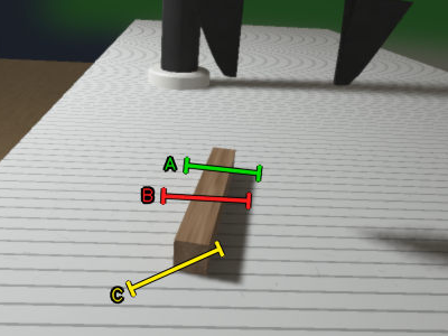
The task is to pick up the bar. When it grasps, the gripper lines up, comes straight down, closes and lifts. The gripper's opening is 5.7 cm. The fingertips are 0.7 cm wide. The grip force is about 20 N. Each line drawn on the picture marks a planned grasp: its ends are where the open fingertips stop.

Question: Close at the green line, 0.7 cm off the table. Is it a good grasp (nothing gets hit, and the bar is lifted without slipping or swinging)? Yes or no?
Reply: Yes
